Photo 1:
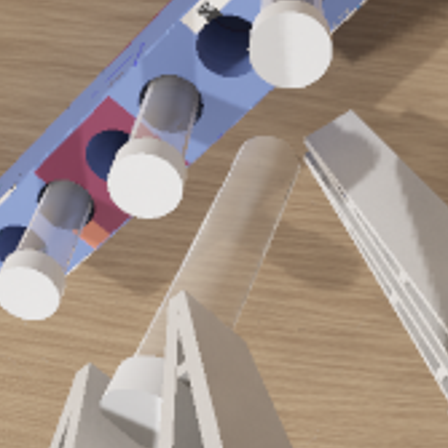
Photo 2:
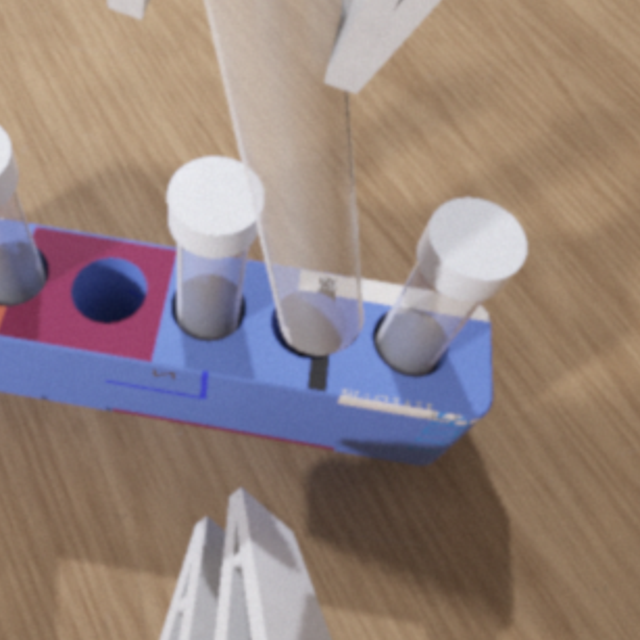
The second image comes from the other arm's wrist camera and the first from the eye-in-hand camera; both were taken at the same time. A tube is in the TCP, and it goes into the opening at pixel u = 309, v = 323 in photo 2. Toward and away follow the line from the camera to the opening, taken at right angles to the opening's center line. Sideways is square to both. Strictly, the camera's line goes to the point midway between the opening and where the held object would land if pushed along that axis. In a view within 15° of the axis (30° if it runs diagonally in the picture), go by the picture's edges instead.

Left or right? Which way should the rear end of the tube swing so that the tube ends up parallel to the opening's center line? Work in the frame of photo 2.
Right
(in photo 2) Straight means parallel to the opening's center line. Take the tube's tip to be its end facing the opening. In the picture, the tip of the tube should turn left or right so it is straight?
left
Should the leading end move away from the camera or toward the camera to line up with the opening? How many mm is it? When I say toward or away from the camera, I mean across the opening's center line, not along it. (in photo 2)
Away, 16.7 mm
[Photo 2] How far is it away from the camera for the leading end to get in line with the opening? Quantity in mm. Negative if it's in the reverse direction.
16.7
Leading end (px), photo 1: (270, 158)
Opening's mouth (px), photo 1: (229, 46)
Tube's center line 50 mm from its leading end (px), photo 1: (194, 322)
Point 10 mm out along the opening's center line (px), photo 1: (226, 62)
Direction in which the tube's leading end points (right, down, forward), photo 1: [0.38, -0.50, 0.78]
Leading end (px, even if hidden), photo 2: (322, 322)
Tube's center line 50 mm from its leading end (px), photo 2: (286, 79)
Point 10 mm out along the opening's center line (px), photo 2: (316, 302)
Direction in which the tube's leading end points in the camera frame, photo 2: [0.19, 0.58, 0.79]
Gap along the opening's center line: 33.2 mm
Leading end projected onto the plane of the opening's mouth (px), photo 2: (294, 394)
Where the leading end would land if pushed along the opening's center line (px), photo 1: (275, 93)
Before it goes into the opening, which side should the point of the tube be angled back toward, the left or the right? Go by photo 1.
It should be angled back toward the left.
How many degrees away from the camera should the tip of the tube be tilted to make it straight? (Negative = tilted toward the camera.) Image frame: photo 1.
10°
